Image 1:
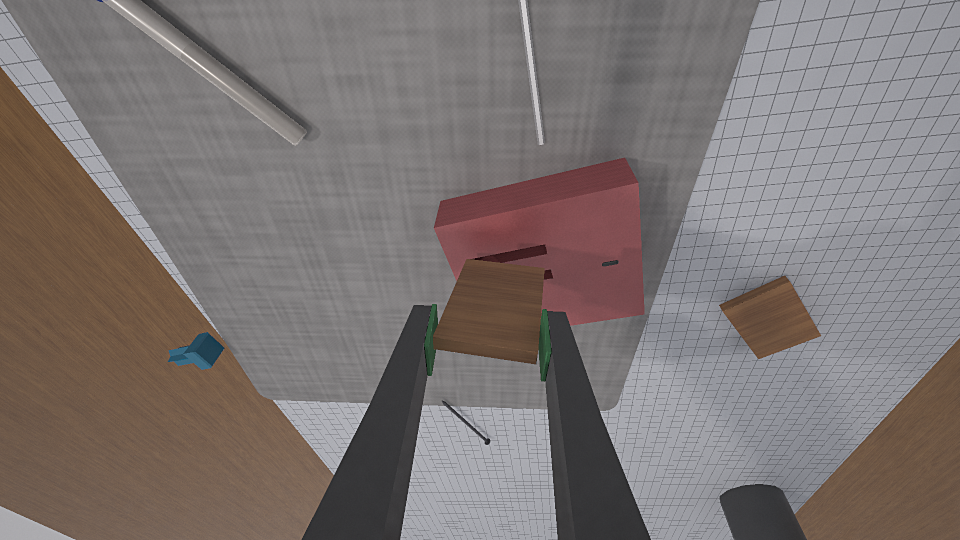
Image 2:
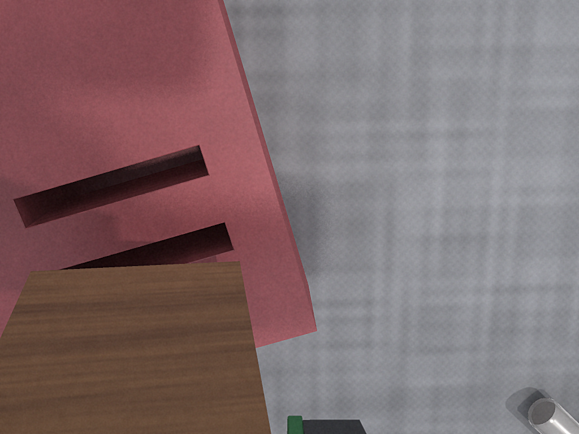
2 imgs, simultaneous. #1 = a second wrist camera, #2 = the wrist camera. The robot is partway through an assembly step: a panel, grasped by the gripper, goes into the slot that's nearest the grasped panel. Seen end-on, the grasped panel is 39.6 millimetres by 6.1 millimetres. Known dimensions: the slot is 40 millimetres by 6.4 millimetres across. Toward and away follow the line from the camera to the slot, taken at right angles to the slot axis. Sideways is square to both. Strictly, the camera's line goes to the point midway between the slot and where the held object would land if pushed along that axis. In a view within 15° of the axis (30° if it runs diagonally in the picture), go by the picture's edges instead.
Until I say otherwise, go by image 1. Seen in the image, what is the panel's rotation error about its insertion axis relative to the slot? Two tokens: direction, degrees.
clockwise 17.2
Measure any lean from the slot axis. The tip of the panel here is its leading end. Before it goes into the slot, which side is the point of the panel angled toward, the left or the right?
It's angled toward the right.
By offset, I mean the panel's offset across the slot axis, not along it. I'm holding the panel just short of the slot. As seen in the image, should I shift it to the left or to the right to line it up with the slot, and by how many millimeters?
To the right, 2 mm
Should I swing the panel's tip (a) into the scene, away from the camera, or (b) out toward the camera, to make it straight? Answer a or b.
b
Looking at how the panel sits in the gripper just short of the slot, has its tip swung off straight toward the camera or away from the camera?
Its tip has swung 9.8° away from the camera.
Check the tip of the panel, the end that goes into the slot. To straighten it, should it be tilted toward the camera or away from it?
Toward the camera
